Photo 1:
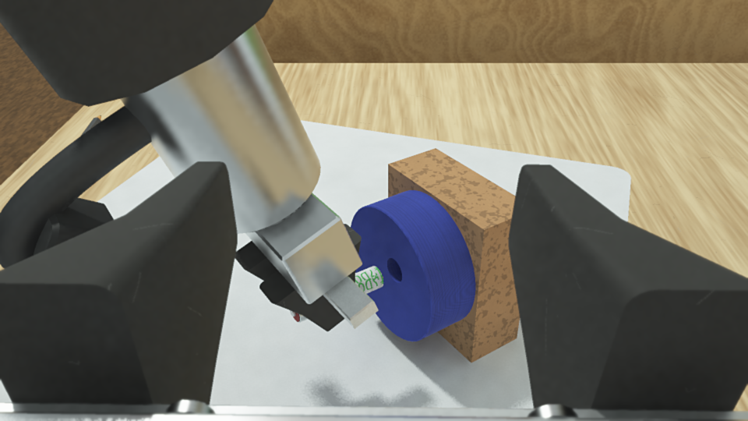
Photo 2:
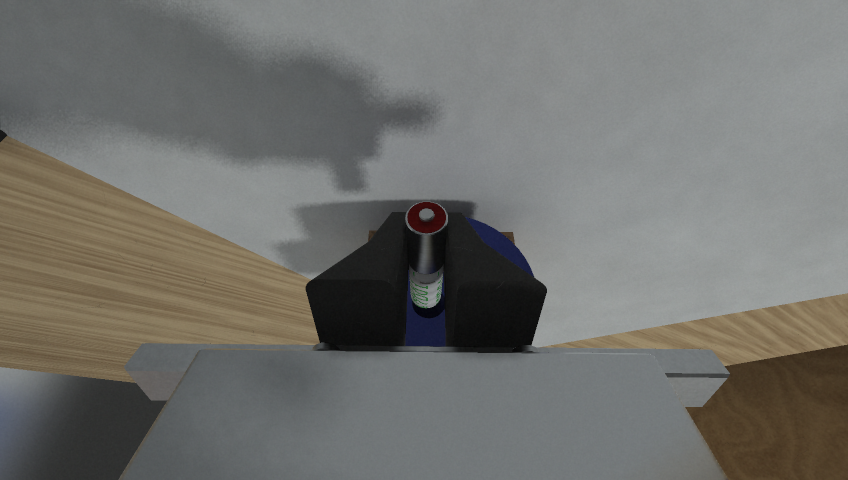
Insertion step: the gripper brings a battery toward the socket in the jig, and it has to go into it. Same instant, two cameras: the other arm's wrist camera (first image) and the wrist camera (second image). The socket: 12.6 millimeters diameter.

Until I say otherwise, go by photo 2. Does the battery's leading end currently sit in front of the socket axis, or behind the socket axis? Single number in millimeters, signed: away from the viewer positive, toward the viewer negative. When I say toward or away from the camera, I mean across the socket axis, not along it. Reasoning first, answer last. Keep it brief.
Photo 2: tip at (425, 294), socket at (428, 302)
Photo 1: tip at (377, 276), socket at (394, 270)
Let g be the gap along the axis, d the offset away from photo 2's camera, and s the offset to the right in photo 2
s ≈ -1.0 mm
In photo 2 it looks 2.6 mm out along the axis: 0.4 g + 0.91 d + 0.01 s = 2.6
In photo 1 it looks 8.2 mm out along the axis: 0.89 g + 0.32 d + 0.33 s = 8.2
Solving: g = 10.2 mm, d = -1.6 mm
So: -1.6
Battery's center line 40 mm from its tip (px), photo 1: (302, 308)
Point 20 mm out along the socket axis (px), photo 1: (359, 285)
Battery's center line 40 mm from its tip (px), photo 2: (426, 226)
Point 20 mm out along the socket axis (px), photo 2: (429, 277)
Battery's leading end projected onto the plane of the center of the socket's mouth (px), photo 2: (425, 306)
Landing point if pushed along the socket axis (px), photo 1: (395, 268)
